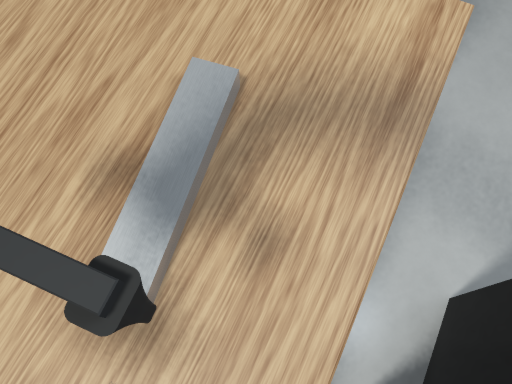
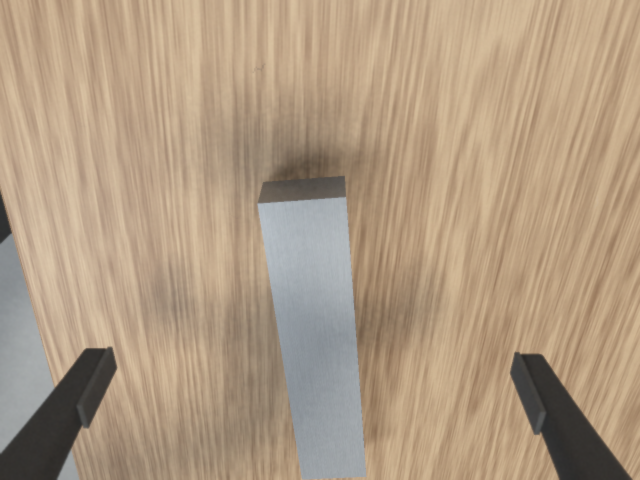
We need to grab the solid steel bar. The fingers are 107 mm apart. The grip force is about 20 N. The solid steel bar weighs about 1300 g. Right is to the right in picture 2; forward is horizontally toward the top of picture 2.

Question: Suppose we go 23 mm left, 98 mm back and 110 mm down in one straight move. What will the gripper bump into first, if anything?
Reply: Nothing
